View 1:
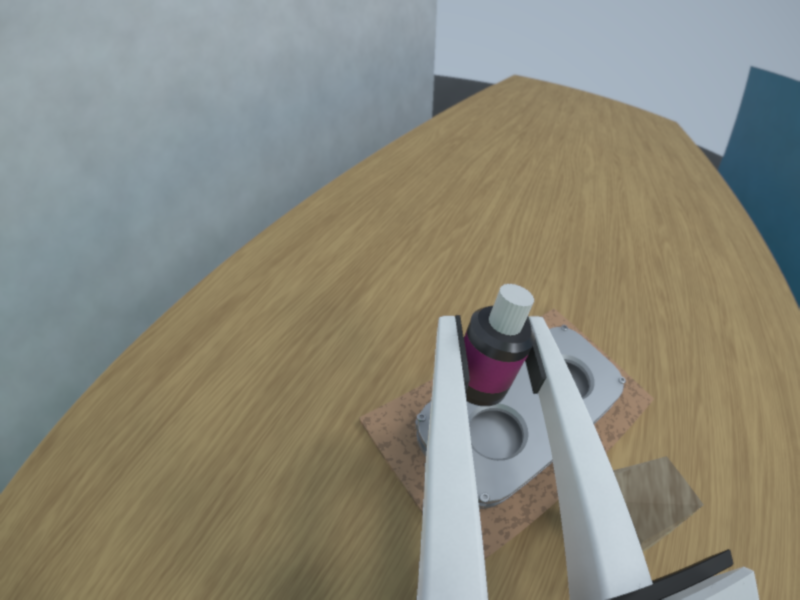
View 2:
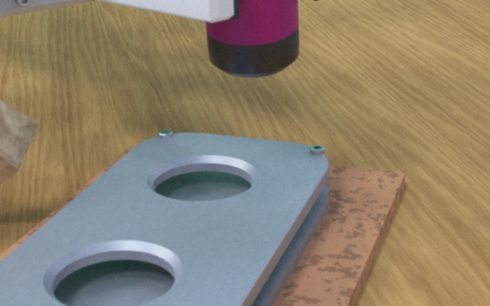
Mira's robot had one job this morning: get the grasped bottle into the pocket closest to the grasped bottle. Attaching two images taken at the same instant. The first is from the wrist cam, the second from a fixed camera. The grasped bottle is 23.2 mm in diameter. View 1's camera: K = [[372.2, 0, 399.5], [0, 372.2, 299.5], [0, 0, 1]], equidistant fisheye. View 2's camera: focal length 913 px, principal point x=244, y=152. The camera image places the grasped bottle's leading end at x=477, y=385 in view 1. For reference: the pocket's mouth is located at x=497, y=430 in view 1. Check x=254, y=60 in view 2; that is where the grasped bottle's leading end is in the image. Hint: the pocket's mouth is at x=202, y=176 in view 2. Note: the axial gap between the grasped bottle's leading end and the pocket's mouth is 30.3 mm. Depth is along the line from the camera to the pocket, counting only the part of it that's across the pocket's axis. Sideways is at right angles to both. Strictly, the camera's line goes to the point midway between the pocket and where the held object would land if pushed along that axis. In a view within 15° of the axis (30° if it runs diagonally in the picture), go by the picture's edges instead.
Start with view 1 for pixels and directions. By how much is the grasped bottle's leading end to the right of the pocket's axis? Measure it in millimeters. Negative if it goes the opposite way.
-15.1
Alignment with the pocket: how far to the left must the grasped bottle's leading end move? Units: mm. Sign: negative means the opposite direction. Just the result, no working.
-15.1
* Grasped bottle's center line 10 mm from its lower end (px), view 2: x=252, y=24
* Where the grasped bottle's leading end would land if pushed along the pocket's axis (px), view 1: x=465, y=421
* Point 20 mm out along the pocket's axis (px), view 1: x=508, y=409
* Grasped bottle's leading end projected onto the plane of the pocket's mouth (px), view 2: x=256, y=168
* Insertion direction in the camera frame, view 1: [-0.01, 0.72, 0.69]
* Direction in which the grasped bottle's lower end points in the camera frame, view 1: [-0.15, 0.79, 0.60]
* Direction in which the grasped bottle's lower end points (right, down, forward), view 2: [0.06, 0.84, 0.54]
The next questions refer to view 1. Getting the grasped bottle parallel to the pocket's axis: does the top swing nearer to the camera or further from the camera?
Nearer
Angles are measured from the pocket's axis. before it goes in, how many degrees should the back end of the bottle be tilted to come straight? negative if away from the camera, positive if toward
+10°
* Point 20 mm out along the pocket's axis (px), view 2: x=199, y=105
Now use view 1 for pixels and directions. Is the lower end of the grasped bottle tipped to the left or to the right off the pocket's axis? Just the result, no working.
Left
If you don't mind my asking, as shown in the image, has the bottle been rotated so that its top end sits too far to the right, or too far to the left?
Its top end sits 4° too far to the right.
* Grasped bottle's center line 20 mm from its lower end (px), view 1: x=493, y=349
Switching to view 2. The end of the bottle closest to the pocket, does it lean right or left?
It leans right.
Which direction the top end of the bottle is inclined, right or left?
It is inclined to the left.
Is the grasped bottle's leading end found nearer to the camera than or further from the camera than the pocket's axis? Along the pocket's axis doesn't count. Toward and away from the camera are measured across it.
Further
